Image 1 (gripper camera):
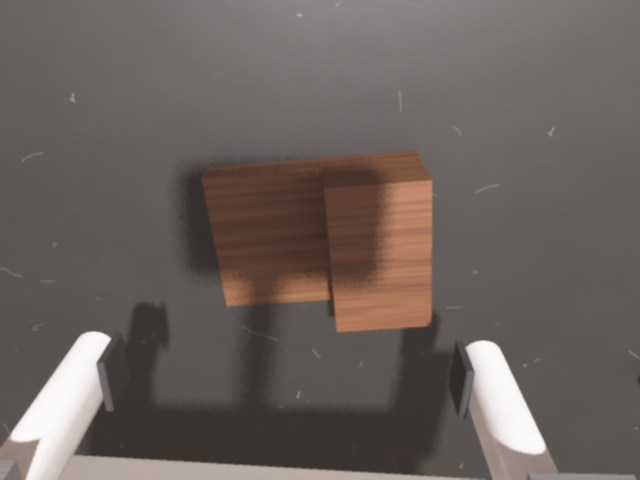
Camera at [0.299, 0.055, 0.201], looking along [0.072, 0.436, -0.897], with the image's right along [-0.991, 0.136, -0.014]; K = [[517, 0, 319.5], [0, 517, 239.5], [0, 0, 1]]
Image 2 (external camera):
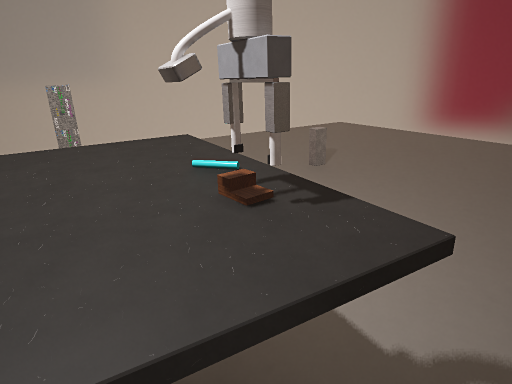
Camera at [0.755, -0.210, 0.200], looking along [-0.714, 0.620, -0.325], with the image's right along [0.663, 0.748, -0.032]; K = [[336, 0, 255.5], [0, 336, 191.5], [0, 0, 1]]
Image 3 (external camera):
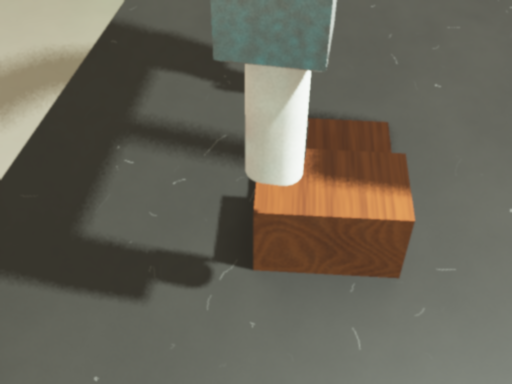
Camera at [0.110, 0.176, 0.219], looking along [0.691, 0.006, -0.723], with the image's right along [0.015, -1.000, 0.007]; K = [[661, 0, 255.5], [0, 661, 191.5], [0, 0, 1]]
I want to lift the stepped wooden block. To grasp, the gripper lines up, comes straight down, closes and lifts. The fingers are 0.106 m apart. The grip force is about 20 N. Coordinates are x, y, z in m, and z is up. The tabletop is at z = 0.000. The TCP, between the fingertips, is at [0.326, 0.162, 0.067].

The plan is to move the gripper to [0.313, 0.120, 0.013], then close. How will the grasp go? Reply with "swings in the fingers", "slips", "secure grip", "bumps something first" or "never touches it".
secure grip

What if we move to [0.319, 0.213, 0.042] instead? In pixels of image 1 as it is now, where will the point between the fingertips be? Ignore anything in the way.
[331, 415]

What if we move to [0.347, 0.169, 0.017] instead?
[251, 299]

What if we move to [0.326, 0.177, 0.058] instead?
[297, 376]

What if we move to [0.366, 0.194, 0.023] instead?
[218, 360]

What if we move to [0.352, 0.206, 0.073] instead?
[236, 474]

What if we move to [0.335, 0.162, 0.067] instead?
[263, 361]

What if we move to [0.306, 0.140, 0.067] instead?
[343, 297]
